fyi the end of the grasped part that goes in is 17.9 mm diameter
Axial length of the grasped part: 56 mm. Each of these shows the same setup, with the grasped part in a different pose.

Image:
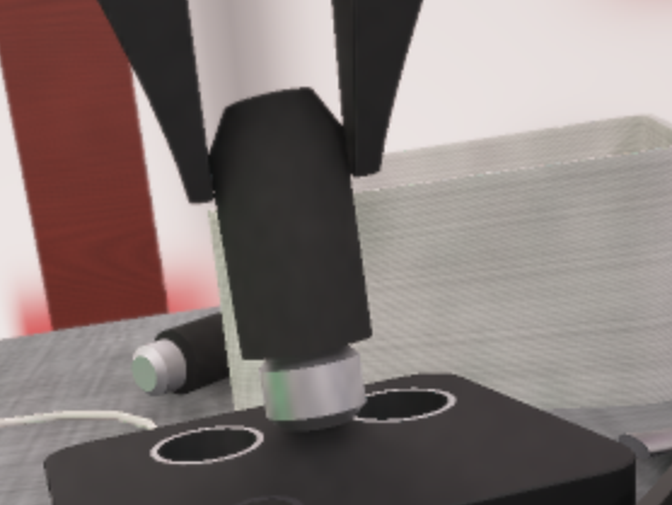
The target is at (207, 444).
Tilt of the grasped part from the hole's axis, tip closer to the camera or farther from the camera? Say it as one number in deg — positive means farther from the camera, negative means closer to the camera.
-7

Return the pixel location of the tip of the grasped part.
(317, 423)

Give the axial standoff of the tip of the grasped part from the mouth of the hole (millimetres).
1 mm

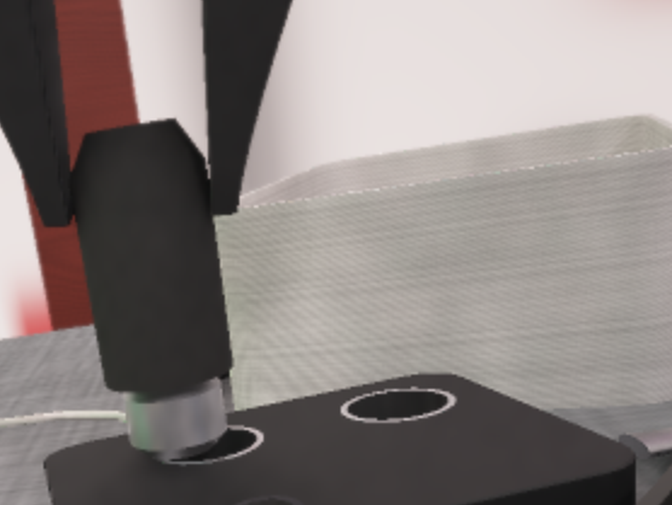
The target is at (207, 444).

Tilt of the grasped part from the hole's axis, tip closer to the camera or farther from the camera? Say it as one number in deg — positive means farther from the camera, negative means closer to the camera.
0

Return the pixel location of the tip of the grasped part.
(180, 447)

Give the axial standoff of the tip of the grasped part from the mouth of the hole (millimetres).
0 mm

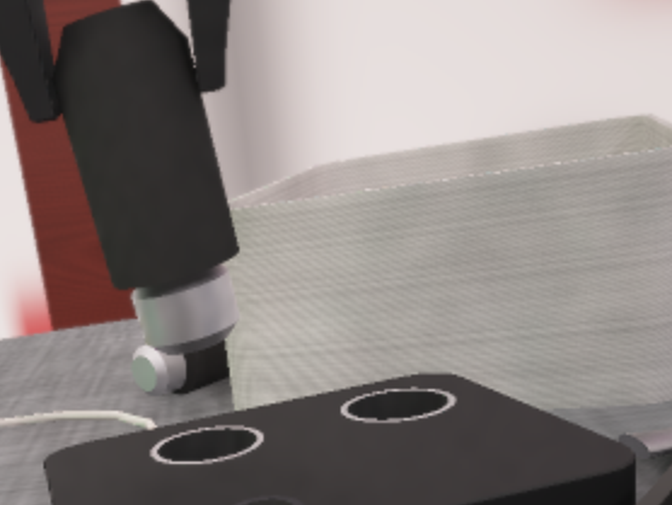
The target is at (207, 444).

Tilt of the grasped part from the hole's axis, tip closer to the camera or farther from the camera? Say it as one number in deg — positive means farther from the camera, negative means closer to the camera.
+3

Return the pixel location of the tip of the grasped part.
(195, 342)

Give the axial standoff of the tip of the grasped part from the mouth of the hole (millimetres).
18 mm
